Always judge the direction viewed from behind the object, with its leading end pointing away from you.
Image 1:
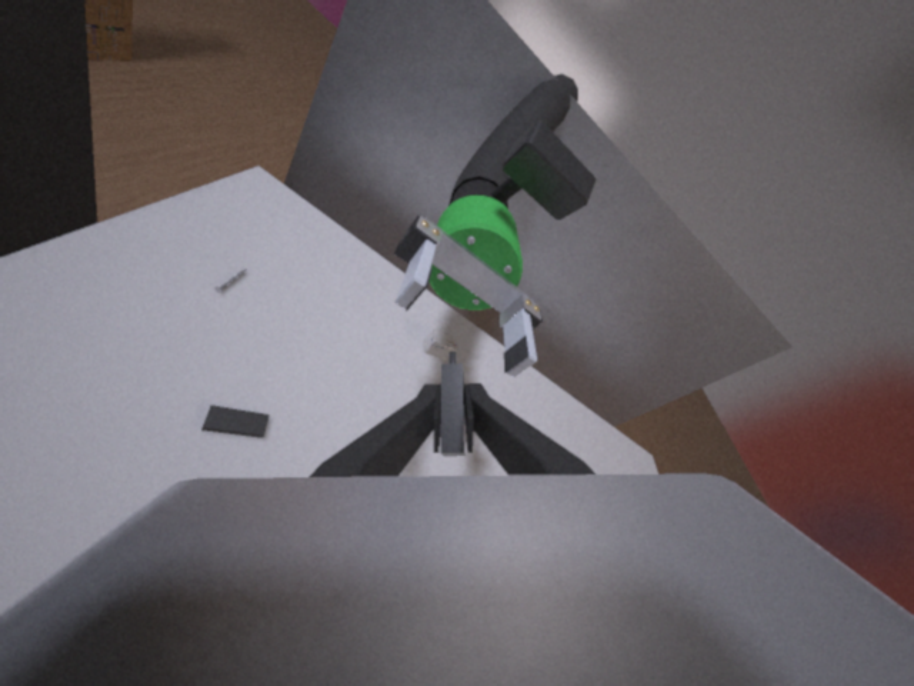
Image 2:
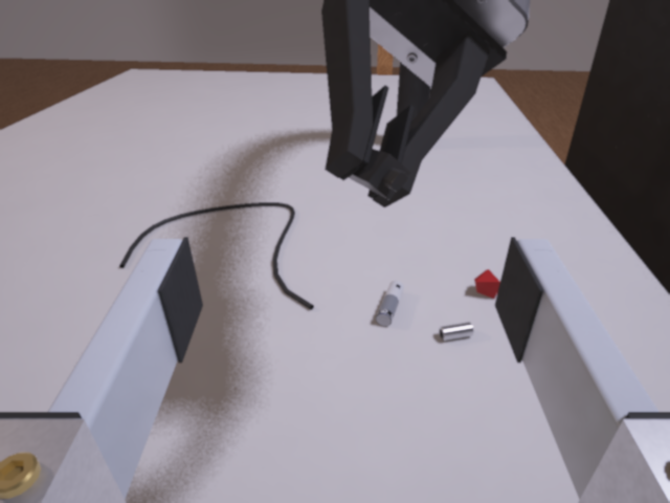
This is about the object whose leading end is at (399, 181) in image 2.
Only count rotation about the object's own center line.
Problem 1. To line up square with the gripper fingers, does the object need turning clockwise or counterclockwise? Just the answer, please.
Clockwise
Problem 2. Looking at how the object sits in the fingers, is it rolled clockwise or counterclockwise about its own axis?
Counterclockwise
